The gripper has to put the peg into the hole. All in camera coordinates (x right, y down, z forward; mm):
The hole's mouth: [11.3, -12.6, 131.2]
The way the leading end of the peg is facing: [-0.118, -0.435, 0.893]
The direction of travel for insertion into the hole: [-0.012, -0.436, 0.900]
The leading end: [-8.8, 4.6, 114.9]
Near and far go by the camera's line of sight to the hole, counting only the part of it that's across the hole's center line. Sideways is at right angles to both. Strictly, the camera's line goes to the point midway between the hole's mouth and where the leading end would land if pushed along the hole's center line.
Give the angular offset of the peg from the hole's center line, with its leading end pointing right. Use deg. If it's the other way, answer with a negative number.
-6
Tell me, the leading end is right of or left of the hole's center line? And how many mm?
20.8 mm left
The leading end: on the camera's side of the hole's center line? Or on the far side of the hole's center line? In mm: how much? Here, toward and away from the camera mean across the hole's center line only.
7.2 mm to the far side
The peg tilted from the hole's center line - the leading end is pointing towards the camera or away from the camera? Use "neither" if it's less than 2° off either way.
neither
